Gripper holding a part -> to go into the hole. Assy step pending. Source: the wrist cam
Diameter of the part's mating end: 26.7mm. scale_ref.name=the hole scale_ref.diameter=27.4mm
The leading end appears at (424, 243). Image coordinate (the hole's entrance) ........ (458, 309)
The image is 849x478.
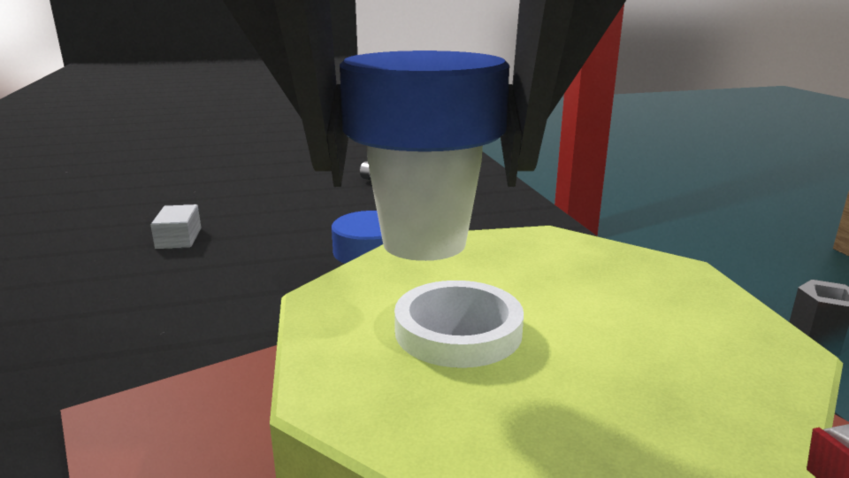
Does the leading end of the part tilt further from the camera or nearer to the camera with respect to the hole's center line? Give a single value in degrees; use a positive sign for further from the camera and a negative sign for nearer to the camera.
0
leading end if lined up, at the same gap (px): (460, 230)
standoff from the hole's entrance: 23.3 mm
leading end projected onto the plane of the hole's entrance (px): (424, 325)
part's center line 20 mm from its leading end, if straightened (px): (424, 165)
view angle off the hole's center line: 61°
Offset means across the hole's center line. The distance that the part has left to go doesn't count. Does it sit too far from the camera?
No.
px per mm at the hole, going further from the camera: 1.8
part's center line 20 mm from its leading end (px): (424, 165)
